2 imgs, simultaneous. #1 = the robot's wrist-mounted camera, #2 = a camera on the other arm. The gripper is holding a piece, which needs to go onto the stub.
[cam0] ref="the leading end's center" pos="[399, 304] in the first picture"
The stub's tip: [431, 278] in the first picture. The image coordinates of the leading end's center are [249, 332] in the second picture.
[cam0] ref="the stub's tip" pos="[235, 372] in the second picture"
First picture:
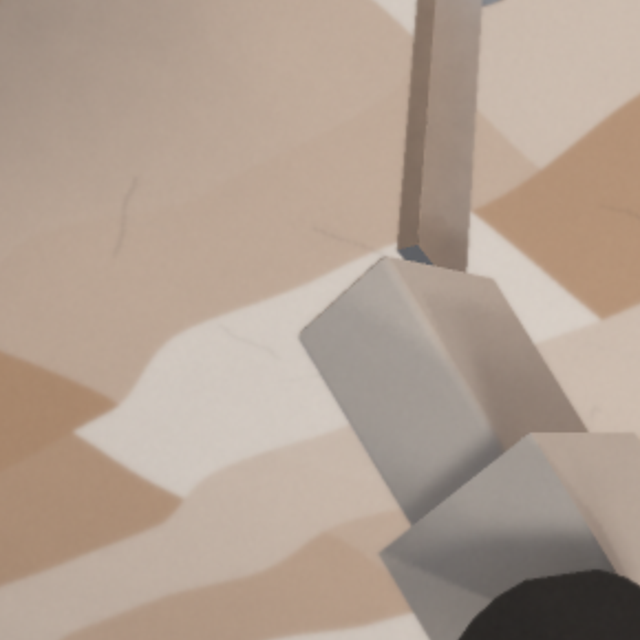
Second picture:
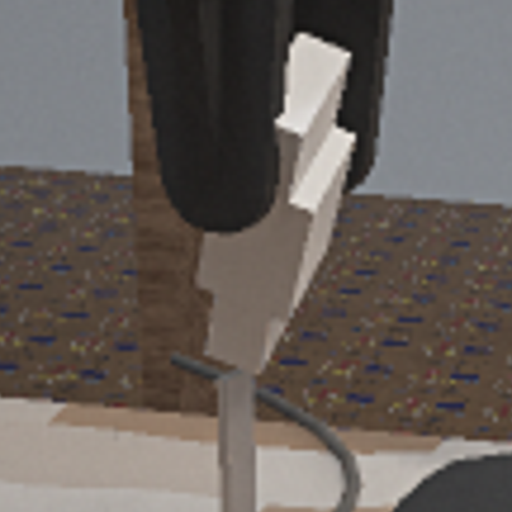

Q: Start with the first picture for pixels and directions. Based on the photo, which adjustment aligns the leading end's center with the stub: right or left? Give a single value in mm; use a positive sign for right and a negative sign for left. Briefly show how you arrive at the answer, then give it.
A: Leading end at [399, 304], stub at [431, 278]
Gap along the axis ≈ 6.7 mm
Pushed straight on, it lands at [403, 243]
Its miss has a component of 30.4 px left
Scale that way ≈ 11.04 px/mm
Offset = 30.4 / 11.04 = 2.8 mm
Answer: 2.8
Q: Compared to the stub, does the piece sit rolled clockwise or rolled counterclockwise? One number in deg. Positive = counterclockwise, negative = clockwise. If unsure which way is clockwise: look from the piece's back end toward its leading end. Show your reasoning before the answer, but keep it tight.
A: Across its leading end, its midline runs from [356, 342] to [443, 265]
Matched to the stub, that would run from [349, 341] to [449, 267]
So it's rolled about 12° counterclockwise
Answer: 12
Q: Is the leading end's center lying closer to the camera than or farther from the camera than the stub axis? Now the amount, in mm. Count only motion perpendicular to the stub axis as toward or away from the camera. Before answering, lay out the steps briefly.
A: The first picture: leading end at [399, 304], stub at [431, 278]
The second picture: leading end at [249, 332], stub at [235, 372]
Let g be the gap along the axis, d the offset away from the first picture's camera, and s the offset to the right in the first picture
s ≈ -2.8 mm
In the first picture it looks 2.6 mm out along the axis: 0.8 g + 0.59 d + 0.01 s = 2.6
In the second picture it looks 2.9 mm across the axis (right is positive): -0.9 d + 0.44 s = 2.9
Solving: g = 6.7 mm, d = -4.6 mm
Answer: Closer, 4.6 mm
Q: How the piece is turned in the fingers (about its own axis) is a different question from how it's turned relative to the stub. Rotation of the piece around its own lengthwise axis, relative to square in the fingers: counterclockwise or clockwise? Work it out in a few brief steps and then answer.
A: Across its leading end, its midline runs from [356, 342] to [443, 265]
Square in the fingers, that would run from [347, 339] to [451, 269]
So it's rolled about 18° counterclockwise
Answer: Counterclockwise
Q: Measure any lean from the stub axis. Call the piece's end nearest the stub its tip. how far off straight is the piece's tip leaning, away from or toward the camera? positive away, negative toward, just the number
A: -9°
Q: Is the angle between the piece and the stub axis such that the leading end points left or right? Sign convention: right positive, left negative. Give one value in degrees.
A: -34
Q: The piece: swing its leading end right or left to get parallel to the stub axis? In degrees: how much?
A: Right, 34°
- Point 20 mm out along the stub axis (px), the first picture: [418, 465]
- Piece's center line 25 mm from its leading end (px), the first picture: [544, 541]
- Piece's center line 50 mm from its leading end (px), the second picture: [288, 147]
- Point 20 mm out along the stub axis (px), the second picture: [232, 271]
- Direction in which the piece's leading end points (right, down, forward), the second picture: [-0.28, 0.54, 0.80]
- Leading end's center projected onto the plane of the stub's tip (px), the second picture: [250, 365]
